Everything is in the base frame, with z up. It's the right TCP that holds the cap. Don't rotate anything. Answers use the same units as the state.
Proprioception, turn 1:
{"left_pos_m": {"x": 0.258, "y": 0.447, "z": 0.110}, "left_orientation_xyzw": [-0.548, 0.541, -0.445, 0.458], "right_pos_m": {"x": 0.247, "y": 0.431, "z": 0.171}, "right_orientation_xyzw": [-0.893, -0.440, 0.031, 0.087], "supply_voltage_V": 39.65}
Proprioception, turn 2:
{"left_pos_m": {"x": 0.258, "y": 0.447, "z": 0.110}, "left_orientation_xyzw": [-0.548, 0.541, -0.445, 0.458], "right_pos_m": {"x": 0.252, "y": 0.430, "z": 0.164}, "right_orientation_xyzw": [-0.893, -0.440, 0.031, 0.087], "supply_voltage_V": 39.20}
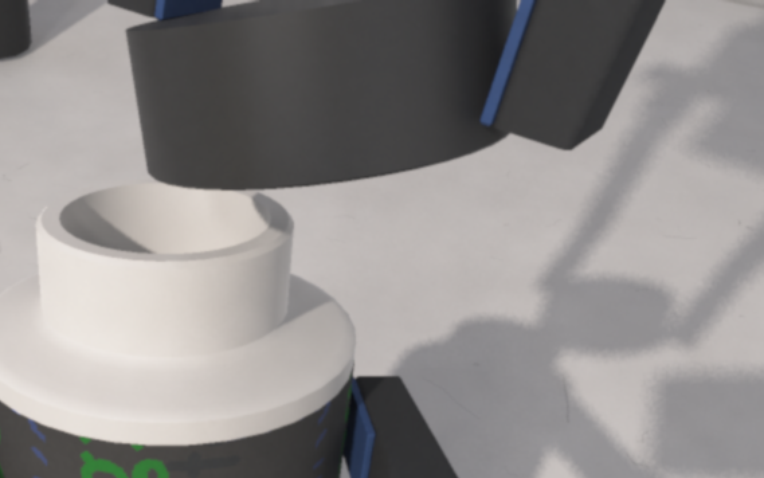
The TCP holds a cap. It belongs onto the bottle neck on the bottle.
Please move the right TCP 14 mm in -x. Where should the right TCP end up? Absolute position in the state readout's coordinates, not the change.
{"x": 0.238, "y": 0.430, "z": 0.164}
